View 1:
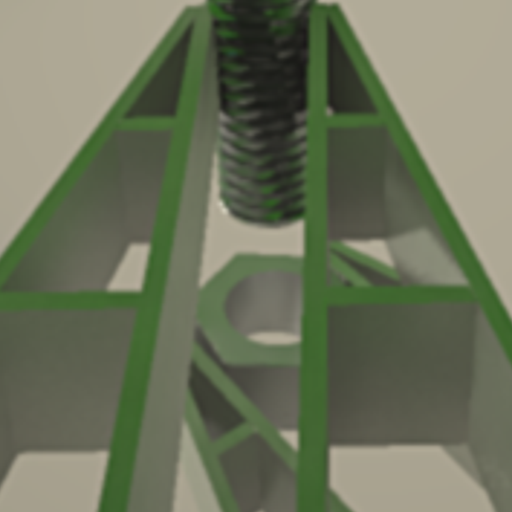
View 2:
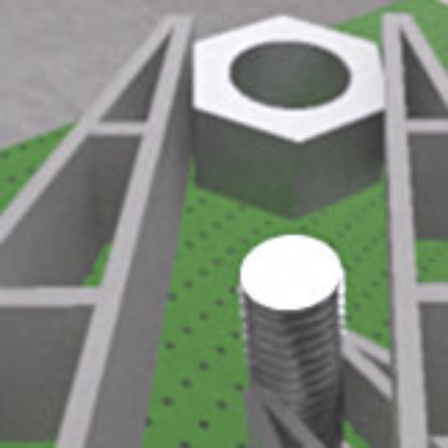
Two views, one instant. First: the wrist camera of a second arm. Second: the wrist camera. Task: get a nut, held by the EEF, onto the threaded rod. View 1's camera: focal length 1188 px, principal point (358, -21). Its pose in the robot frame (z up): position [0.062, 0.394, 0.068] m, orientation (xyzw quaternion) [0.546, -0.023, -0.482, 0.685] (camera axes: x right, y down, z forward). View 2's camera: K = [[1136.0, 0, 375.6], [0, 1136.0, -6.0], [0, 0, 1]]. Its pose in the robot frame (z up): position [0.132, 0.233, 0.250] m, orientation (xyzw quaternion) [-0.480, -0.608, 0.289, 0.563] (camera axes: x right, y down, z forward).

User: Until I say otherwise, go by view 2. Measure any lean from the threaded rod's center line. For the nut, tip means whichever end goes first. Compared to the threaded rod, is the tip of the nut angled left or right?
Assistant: Left.

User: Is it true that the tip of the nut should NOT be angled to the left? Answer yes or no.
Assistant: yes

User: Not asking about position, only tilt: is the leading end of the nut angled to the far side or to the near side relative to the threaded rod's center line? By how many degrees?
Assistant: 0°

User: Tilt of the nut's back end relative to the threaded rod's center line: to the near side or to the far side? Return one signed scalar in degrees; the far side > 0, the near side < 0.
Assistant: 0
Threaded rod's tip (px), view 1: (272, 196)
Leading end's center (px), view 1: (276, 306)
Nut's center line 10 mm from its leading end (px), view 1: (274, 352)
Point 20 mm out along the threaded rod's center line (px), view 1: (276, 293)
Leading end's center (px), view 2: (284, 152)
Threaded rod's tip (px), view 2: (290, 271)
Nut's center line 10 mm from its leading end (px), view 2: (288, 95)
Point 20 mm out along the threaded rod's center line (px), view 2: (285, 169)
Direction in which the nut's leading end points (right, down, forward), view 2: [-0.10, 0.86, 0.50]
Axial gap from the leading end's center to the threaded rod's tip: 22.9 mm
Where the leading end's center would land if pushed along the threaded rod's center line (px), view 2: (290, 270)
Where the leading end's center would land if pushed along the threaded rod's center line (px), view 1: (271, 195)

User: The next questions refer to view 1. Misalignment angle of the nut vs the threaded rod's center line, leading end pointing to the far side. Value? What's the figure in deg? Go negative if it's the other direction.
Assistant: 2
